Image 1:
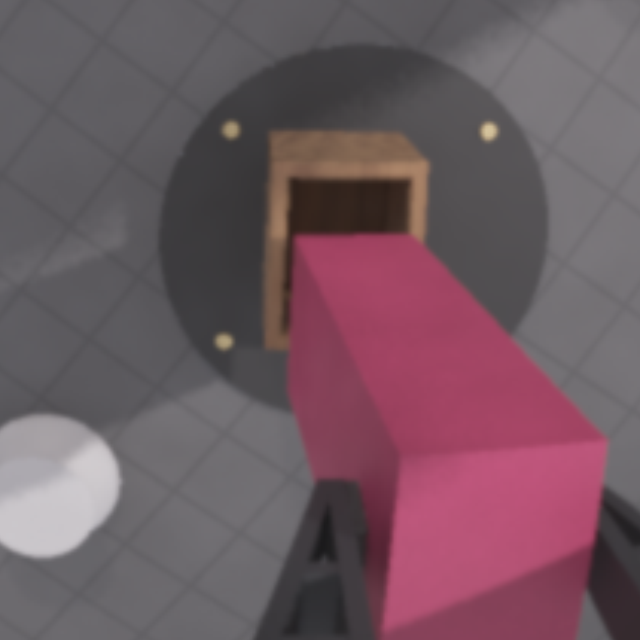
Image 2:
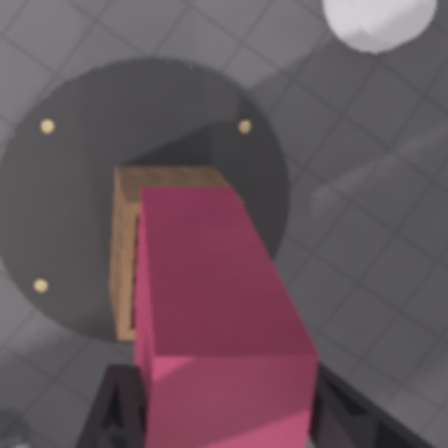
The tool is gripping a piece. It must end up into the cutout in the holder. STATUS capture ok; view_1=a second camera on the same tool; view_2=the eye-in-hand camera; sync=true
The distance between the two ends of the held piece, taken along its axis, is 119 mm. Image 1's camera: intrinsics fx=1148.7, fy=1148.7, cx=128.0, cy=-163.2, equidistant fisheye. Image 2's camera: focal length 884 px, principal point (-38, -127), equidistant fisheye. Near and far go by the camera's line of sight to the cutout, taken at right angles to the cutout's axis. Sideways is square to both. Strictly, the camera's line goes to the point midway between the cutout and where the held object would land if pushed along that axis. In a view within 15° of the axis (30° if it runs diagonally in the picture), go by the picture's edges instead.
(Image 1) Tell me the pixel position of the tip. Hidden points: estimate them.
(350, 313)
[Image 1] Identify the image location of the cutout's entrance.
(346, 258)
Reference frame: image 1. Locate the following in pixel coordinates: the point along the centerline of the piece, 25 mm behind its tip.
(369, 348)
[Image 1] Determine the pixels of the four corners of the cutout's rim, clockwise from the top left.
(288, 177), (411, 178), (402, 335), (281, 335)
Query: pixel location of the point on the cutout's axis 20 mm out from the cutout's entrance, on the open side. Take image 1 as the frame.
(354, 281)
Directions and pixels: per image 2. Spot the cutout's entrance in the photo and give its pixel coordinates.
(180, 273)
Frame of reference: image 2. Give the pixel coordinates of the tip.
(183, 245)
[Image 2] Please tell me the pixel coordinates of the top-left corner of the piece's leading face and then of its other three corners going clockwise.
(141, 186), (232, 186), (223, 302), (134, 301)
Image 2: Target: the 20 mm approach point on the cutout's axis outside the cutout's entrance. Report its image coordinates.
(190, 295)
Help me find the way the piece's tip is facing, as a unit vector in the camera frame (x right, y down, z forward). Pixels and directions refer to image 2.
[0.18, 0.12, 0.98]
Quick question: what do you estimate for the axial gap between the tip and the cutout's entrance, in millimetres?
7
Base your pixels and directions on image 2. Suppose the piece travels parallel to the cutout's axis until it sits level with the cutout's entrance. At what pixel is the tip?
(180, 239)
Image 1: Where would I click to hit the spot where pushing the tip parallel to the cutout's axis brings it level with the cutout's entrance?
(347, 304)
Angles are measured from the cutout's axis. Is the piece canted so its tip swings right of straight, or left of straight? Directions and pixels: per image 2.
Right
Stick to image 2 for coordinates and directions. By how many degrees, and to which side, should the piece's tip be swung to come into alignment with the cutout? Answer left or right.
3.7 degrees, left
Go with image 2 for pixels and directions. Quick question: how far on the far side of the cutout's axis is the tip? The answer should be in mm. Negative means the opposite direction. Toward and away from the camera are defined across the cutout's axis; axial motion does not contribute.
-10
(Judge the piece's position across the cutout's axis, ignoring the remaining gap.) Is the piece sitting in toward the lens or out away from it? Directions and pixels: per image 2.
in
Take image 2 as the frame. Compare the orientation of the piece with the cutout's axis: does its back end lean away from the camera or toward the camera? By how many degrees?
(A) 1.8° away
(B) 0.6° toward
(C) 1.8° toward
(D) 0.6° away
C
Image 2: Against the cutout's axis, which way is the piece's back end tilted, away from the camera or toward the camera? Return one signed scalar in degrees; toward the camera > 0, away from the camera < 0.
+1.8
